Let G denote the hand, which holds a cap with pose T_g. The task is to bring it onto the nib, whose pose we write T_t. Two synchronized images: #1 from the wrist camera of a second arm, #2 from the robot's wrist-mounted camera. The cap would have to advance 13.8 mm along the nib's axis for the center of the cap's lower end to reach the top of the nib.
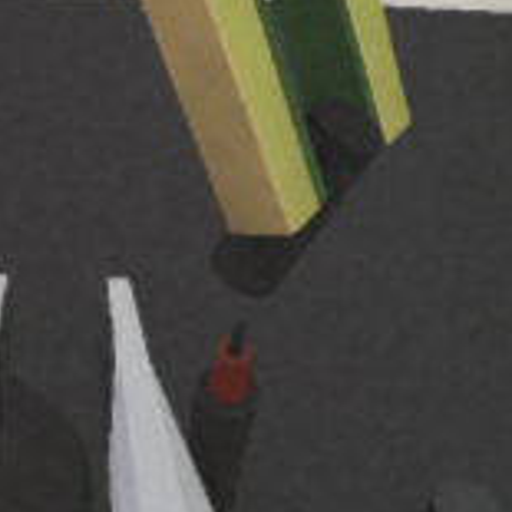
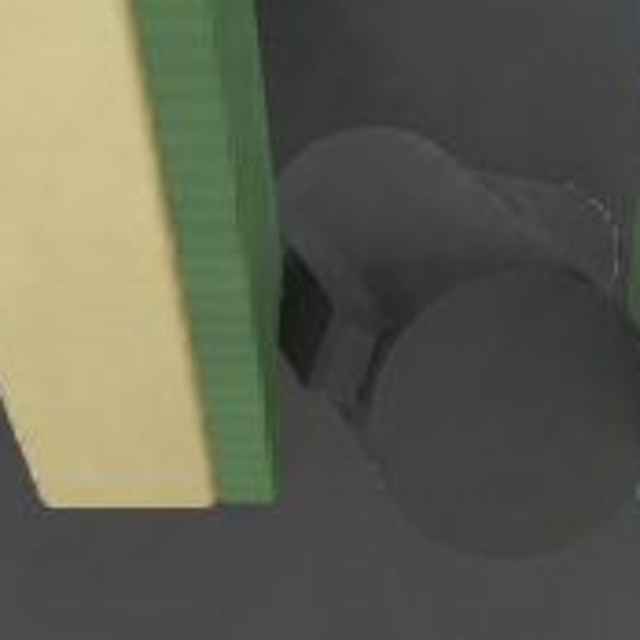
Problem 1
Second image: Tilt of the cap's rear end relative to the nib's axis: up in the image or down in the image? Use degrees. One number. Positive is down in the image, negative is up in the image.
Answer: 12
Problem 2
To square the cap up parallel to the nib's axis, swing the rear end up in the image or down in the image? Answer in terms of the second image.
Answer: up
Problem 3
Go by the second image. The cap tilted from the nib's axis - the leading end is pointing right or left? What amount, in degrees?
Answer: left, 20°
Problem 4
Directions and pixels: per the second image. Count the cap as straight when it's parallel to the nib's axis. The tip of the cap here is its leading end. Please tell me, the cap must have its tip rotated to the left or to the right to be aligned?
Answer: To the right.
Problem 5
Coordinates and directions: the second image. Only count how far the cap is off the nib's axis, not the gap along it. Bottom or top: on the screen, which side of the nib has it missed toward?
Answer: top
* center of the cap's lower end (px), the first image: [242, 272]
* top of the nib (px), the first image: [240, 324]
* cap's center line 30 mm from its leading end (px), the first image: [337, 138]
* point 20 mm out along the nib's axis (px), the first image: [254, 251]
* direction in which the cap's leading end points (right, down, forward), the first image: [-0.35, 0.67, 0.66]
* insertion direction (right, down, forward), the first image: [0.03, 0.62, 0.78]
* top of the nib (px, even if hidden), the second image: [412, 263]
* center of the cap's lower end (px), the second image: [370, 240]
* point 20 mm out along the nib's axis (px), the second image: [353, 267]
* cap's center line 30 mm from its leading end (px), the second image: [500, 396]
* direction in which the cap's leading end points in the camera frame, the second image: [-0.22, -0.27, 0.94]
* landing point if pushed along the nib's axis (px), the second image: [409, 240]
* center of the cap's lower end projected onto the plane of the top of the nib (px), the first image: [233, 321]
